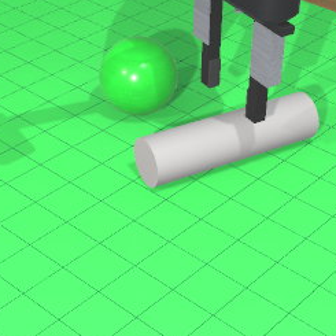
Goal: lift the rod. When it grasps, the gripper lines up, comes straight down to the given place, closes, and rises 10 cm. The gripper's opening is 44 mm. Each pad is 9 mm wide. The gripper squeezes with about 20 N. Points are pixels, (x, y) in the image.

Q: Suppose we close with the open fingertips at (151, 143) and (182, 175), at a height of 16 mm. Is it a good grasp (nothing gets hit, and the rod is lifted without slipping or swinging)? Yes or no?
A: Yes
